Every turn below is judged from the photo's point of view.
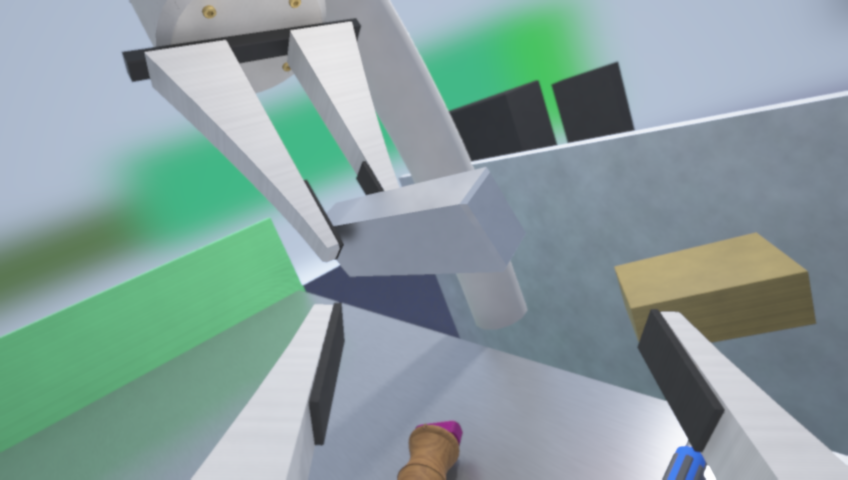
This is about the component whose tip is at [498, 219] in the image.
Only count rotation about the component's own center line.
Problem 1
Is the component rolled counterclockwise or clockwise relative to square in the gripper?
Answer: Counterclockwise
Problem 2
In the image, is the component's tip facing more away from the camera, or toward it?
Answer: Toward
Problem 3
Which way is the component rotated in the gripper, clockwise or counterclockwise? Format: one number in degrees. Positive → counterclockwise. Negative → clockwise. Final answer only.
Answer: 22.4
